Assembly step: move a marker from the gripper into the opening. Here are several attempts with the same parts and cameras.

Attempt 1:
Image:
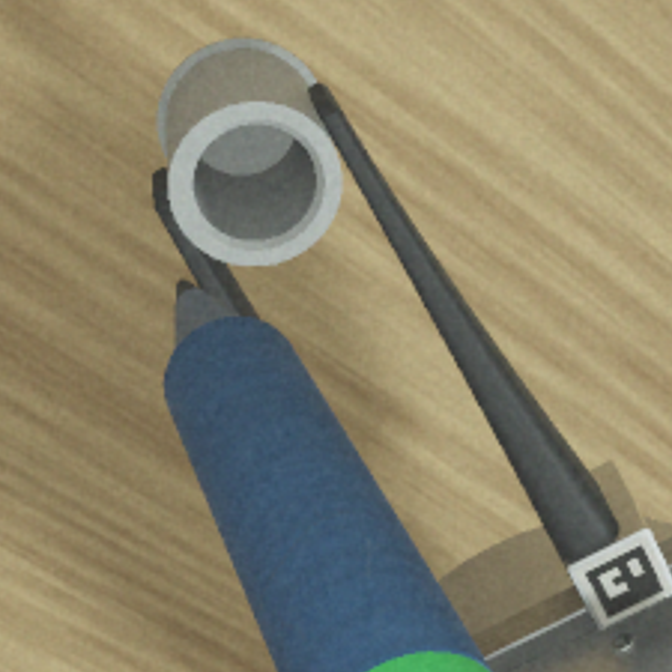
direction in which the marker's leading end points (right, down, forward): [-0.24, -0.51, 0.83]

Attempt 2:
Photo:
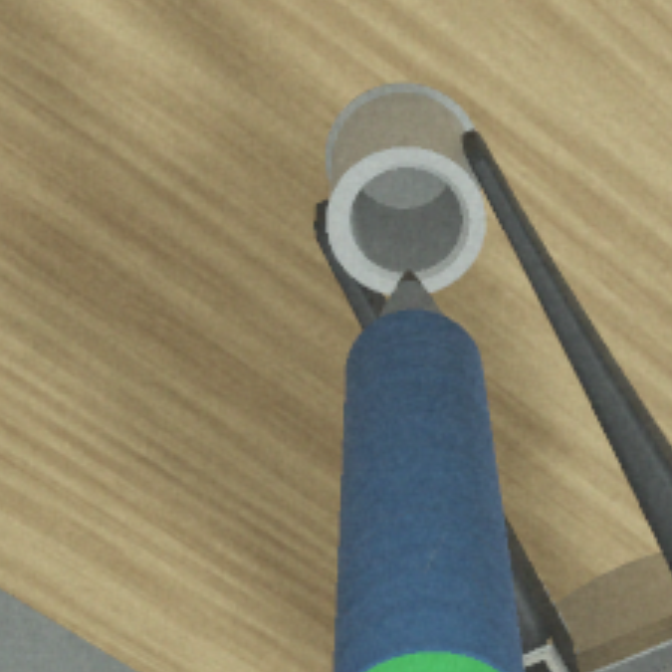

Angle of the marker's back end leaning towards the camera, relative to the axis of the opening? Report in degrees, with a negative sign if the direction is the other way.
0
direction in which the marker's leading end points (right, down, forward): [0.04, -0.53, 0.85]

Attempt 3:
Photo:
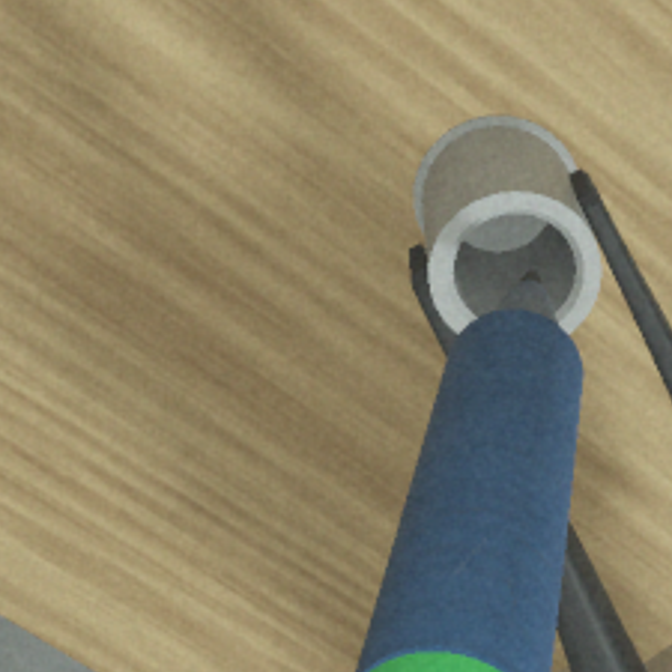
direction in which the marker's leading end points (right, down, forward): [0.20, -0.53, 0.83]

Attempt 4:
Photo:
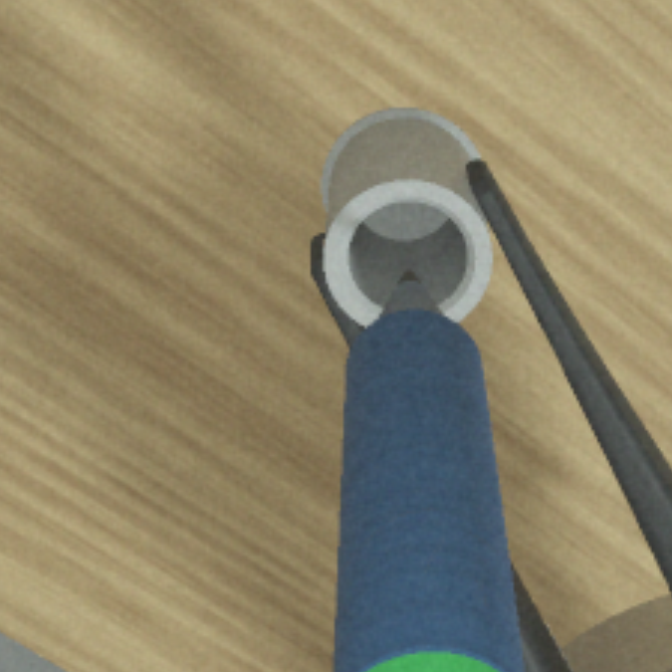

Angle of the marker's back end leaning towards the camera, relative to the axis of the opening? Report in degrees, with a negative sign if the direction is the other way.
0
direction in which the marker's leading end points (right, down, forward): [0.04, -0.53, 0.85]

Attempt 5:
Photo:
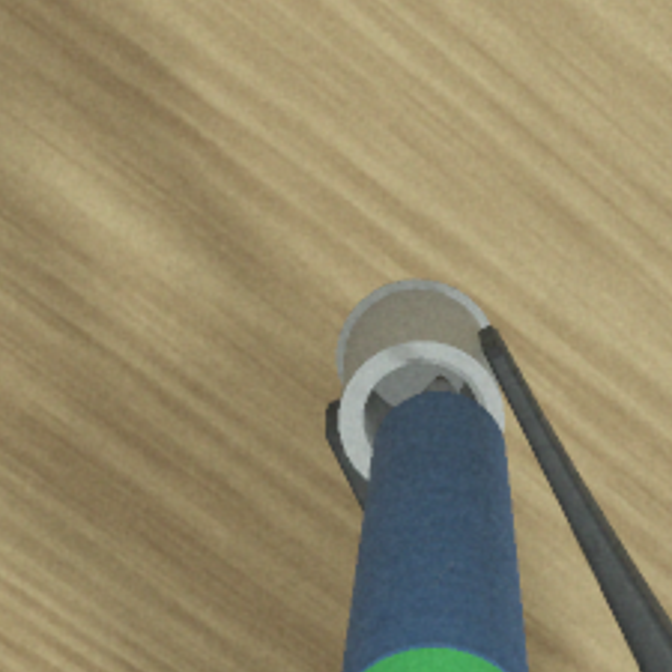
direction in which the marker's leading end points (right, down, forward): [0.09, -0.40, 0.91]

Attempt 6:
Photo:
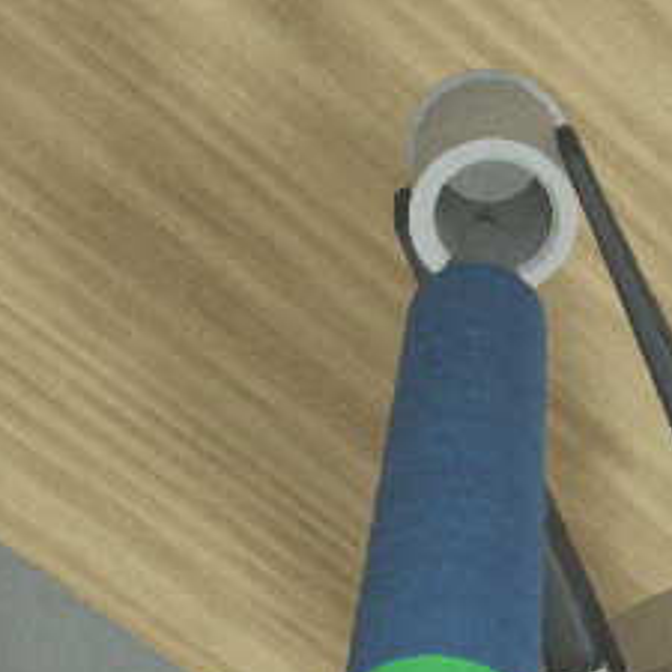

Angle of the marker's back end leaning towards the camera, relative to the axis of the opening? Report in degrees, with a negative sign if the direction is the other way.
-4
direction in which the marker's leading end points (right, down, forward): [0.13, -0.60, 0.79]
